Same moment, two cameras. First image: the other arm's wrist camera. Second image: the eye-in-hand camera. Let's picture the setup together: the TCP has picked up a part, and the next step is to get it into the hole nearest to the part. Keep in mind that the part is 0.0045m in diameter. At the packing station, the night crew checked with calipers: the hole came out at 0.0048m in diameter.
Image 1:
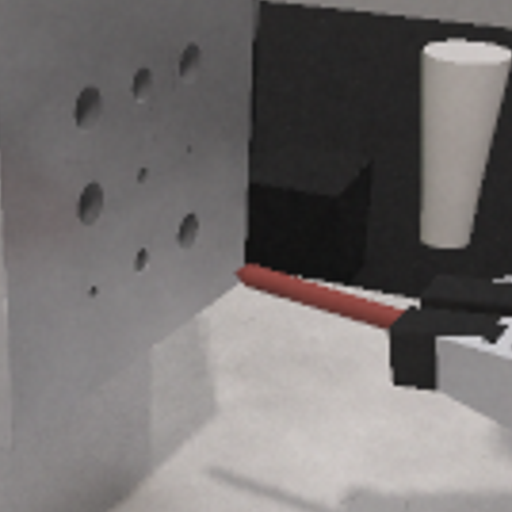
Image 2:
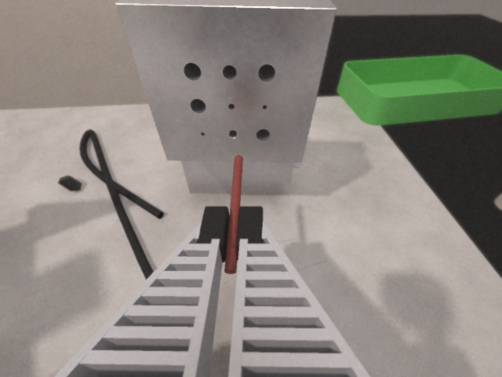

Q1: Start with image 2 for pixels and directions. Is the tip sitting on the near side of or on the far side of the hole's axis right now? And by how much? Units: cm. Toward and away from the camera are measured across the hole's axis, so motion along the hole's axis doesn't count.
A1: near side, 0.09 cm
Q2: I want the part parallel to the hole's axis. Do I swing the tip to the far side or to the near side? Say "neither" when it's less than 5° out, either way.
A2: neither
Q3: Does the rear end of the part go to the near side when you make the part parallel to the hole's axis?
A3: yes
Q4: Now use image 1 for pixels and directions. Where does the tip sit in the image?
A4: [236, 272]
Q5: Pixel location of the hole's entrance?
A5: [143, 260]
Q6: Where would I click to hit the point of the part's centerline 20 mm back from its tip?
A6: [329, 300]
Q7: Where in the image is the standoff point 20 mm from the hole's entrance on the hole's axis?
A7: [231, 283]
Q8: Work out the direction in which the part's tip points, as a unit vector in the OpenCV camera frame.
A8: [-0.86, -0.31, 0.41]
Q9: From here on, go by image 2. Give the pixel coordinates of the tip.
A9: [238, 155]
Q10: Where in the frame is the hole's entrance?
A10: [233, 134]
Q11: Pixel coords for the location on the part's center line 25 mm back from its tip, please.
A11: [236, 192]
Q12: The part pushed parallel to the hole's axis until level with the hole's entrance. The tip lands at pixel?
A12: [240, 134]
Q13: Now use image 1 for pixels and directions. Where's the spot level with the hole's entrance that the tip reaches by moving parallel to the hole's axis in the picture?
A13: [154, 251]
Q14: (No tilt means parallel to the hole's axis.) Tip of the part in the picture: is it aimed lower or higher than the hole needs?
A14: higher
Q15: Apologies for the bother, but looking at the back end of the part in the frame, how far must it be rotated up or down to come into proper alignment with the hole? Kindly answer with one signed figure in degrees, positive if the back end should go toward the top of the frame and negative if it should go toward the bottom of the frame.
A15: +3°
